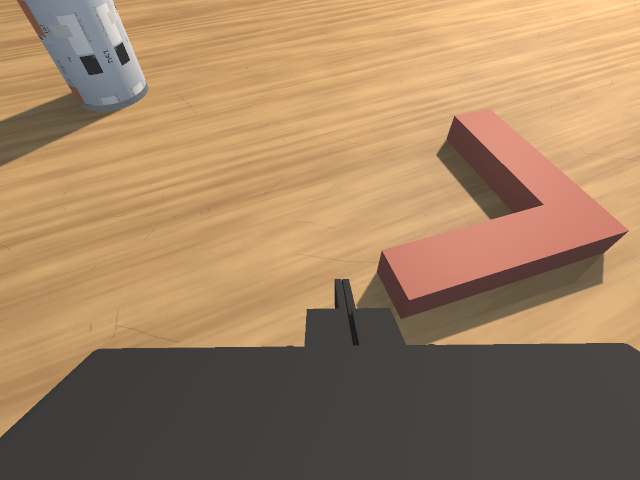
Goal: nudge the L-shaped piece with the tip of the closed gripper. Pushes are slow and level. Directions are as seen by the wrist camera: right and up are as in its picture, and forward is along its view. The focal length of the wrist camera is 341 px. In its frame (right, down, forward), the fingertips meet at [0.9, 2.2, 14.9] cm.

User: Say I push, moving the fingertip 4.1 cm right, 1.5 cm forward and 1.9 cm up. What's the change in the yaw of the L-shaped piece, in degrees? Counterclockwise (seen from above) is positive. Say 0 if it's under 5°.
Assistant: 0

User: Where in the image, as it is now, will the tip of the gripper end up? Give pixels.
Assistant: [425, 246]

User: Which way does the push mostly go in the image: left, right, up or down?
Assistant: right
